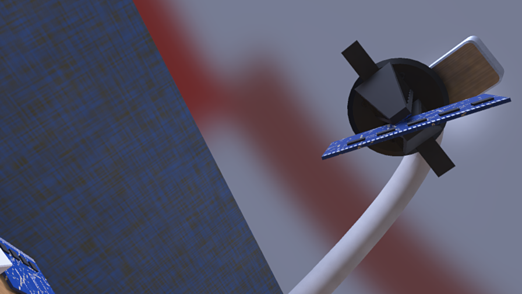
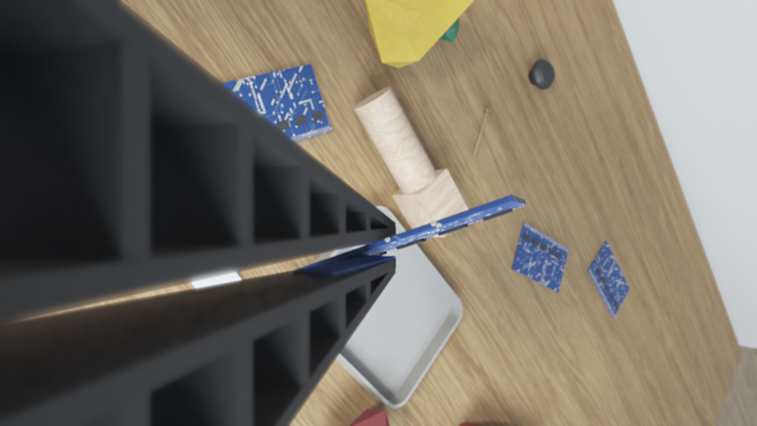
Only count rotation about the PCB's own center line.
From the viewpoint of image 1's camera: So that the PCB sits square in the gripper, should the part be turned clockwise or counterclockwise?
counterclockwise
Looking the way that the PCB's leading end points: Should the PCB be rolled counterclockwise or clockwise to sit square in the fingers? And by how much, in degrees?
clockwise, 19°
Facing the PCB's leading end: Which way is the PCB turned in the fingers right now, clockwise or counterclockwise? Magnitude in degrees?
clockwise, 19°
